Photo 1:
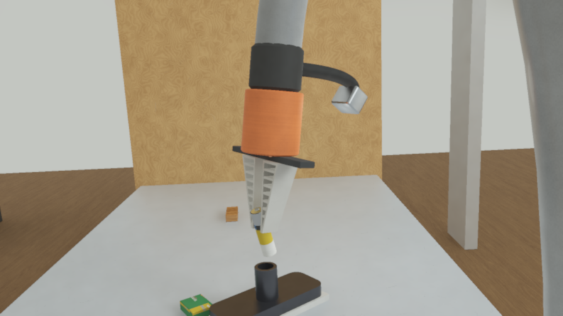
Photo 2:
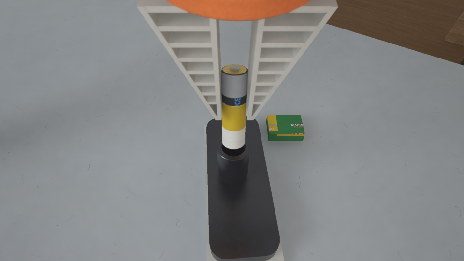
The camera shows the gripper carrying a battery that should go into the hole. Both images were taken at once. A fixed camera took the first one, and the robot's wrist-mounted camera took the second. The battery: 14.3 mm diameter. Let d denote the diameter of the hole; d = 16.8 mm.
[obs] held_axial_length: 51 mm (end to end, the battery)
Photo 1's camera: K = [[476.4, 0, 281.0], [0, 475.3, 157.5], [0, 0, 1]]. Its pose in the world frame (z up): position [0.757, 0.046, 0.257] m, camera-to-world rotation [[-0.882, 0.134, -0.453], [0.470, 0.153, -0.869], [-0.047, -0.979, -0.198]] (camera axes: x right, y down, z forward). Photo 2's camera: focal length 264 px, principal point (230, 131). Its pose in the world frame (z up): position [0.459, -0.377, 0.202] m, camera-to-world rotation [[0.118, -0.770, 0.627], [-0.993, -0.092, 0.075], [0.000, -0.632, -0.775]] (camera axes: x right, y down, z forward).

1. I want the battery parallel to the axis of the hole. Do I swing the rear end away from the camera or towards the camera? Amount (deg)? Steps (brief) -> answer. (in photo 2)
If it were straight, the battery would be seen about 37° from end-on
It's seen about 51° from end-on
Its rear end leans 51 - 37 = 14° away from the camera, so its bottom points towards the camera
So: 14 deg towards

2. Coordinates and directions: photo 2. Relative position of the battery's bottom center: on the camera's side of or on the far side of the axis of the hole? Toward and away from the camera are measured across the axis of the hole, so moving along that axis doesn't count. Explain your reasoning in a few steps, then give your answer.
Photo 2: bottom at (233, 142), hole at (233, 146)
Photo 1: bottom at (269, 253), hole at (265, 266)
Let g be the gap along the axis, d the offset away from photo 2's camera, and s the offset to the right in photo 2
s ≈ 0.0 mm
In photo 2 it looks 2.4 mm out along the axis: 0.59 g + 0.81 d = 2.4
In photo 1 it looks 12.5 mm out along the axis: 0.91 g - 0.21 d + 0.35 s = 12.5
Solving: g = 12.3 mm, d = -6.0 mm
So: camera's side
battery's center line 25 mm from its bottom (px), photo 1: (263, 232)
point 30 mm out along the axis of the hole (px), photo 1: (263, 238)
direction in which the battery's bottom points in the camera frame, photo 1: [0.25, 0.91, 0.32]
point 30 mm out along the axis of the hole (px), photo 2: (234, 117)
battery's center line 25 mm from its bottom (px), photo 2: (234, 109)
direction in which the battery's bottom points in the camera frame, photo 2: [-0.01, 0.80, 0.60]
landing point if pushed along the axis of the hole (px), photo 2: (233, 153)
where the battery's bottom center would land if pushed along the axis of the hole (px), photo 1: (270, 264)
